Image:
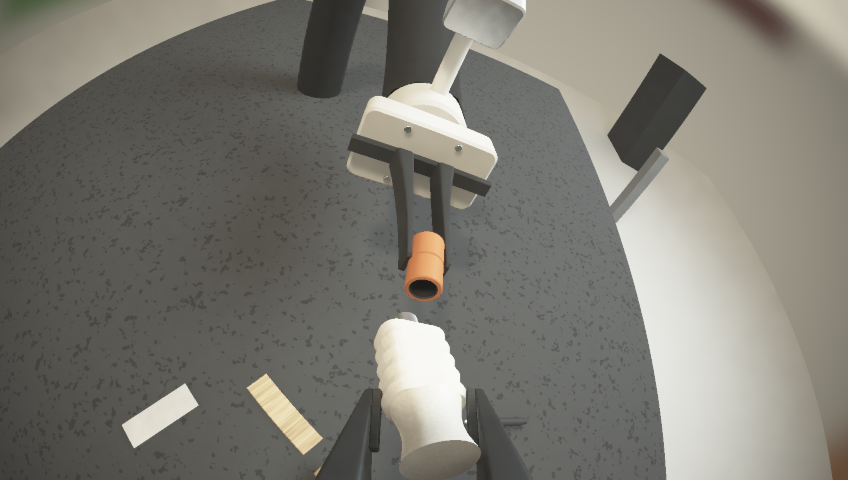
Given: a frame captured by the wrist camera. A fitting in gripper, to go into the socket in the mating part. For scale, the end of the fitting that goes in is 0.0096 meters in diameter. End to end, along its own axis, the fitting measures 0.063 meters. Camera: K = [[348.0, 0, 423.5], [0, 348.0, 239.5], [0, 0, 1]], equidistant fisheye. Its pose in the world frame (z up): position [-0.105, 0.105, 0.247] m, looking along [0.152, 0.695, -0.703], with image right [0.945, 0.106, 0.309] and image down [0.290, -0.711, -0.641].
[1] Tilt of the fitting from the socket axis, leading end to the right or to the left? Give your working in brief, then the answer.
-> Leading end at x=404, y=321
50 mm back along its center line: x=430, y=425
If it were straight, that would be at x=388, y=447
The difference has a component of 38.6 px to the right
At about 3.47 px/mm, that's 38.6 / 3.47 = 11.1 mm
Its back end leans asin(11.1 / 50) = 13° that way, so its leading end points to the left
Answer: left

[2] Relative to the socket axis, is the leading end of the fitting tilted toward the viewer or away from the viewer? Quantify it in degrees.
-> 18° away

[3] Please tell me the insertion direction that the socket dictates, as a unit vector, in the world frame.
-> [0.00, 0.99, -0.11]

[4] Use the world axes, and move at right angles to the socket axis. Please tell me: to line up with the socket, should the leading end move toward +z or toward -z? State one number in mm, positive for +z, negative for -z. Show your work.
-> Move to the right ≈ 5.7 mm, along [0.97, 0.03, 0.23]
Move away from the viewer ≈ -5.0 mm, along [0.23, -0.11, -0.97]
z: 5.7 × 0.23 + -5.0 × -0.97 = 6.2 mm
Answer: 6.2

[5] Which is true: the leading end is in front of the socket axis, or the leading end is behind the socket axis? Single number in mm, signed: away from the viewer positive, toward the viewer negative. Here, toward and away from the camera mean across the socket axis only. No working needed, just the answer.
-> 5.0

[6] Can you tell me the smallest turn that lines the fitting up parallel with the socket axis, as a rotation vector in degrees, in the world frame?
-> [20, -1, -9]

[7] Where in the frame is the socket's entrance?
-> x=423, y=289

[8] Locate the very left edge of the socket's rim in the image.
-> x=410, y=288

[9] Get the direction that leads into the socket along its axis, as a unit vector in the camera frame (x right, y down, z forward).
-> [0.07, -0.63, 0.77]

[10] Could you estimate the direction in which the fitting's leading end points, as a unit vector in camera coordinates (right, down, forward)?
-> [-0.18, -0.39, 0.90]

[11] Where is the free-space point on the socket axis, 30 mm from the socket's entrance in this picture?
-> x=416, y=353

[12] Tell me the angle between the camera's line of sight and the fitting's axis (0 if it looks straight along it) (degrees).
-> 37

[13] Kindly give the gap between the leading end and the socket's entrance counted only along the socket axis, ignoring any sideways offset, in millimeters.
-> 13.0

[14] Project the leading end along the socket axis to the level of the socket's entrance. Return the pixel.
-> x=408, y=296

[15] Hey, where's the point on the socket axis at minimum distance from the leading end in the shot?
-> x=420, y=315
